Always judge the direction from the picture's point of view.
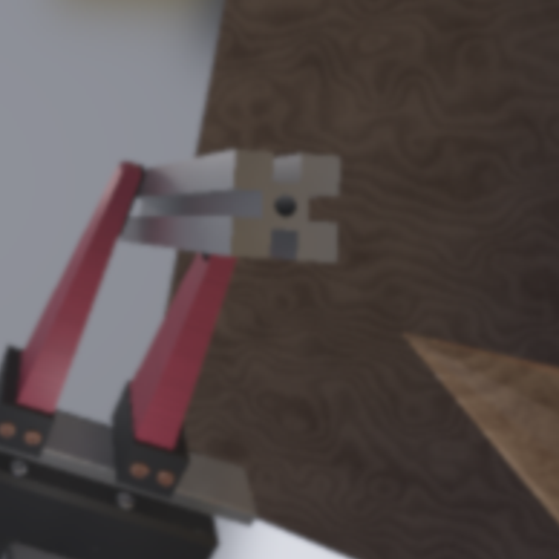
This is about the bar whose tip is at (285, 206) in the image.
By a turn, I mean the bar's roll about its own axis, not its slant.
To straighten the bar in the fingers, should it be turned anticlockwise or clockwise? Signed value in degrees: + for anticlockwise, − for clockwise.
-12
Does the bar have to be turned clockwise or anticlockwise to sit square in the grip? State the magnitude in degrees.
12° clockwise
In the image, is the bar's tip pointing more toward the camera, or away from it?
toward
